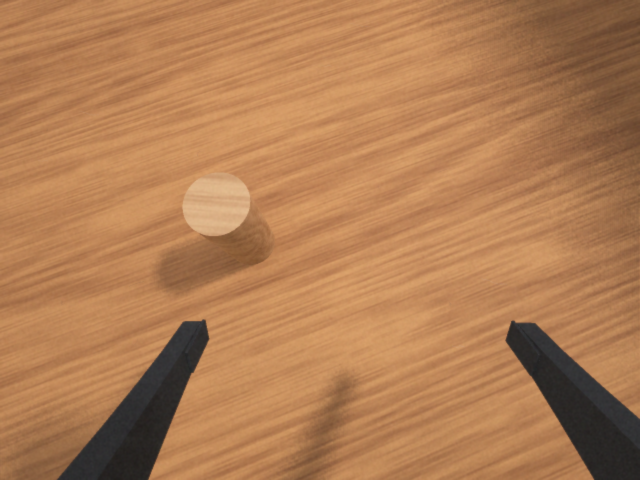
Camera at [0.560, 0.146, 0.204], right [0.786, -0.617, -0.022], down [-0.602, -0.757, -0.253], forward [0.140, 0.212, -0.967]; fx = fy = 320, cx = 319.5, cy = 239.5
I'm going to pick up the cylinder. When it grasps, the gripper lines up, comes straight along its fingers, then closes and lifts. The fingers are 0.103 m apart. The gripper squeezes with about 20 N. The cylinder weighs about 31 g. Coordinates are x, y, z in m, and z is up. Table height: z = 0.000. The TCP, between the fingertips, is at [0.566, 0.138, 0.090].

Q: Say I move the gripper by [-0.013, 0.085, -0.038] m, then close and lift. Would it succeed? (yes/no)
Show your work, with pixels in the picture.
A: Open fingertips: [124, 209] and [324, 208]
Their height above the table: 0.052 m
Way in: clear.
The fingers overlap it by 0.027 m from their tips.
Width at the pads: 0.030 m
Once gripped, the pads press on it head-on.
Weight: about 31 g
Center of mass: [237, 226]
The pads can hold that.
Answer: yes

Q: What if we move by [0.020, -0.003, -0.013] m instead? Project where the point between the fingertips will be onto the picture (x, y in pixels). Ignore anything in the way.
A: [397, 301]

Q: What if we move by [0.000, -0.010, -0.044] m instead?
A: [361, 345]

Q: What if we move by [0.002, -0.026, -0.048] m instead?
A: [385, 370]

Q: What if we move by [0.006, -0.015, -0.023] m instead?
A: [386, 348]

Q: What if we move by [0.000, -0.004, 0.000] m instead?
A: [363, 338]

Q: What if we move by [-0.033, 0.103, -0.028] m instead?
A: [162, 198]
